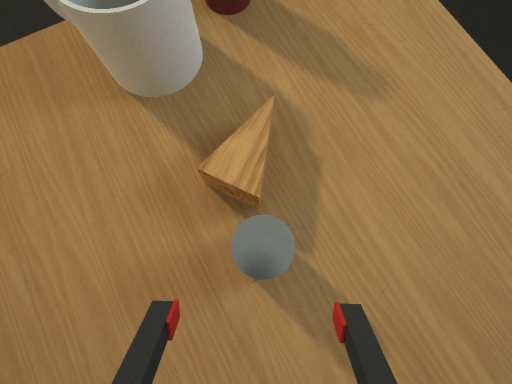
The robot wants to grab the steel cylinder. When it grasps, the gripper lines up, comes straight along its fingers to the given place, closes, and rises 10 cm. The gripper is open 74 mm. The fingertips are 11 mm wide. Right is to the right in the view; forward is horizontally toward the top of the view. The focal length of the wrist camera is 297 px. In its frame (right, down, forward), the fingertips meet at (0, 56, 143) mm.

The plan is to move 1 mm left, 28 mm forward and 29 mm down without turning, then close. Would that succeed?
Yes.

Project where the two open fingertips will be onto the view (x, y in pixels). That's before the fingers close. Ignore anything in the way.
(192, 253) and (316, 255)

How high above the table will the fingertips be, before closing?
40 mm

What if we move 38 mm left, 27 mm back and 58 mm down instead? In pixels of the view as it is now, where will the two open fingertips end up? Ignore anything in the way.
(141, 342) and (255, 344)

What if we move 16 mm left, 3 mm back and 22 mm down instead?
(160, 309) and (295, 311)

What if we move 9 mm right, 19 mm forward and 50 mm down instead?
(213, 267) and (325, 269)

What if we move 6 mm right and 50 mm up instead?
(159, 325) and (390, 329)

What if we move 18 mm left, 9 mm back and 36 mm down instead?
(162, 317) and (288, 320)

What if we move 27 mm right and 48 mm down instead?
(240, 299) and (356, 301)

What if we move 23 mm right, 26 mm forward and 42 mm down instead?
(233, 256) and (349, 258)

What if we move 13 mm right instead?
(205, 308) and (359, 310)
